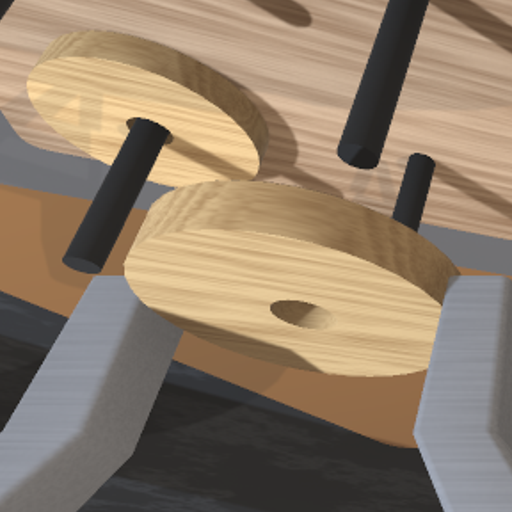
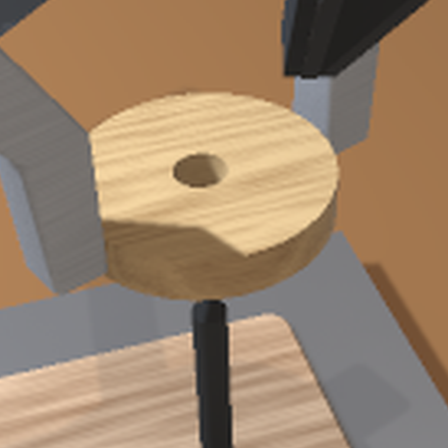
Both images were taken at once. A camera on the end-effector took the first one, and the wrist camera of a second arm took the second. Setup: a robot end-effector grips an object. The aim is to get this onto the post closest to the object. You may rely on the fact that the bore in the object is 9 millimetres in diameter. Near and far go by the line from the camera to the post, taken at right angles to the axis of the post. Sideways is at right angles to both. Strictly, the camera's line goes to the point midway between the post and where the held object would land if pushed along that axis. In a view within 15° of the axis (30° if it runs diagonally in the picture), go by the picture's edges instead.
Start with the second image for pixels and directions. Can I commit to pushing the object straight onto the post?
Yes. It's lined up and straight, so guide it straight on.
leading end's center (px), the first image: (319, 269)
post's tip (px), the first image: (357, 156)
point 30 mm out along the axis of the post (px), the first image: (307, 309)
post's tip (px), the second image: (209, 310)
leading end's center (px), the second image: (202, 210)
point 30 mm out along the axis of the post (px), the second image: (201, 175)
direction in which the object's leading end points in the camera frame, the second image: [0.05, 0.73, 0.68]
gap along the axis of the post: 2.29 cm
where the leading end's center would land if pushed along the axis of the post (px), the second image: (208, 311)
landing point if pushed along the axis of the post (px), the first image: (356, 156)
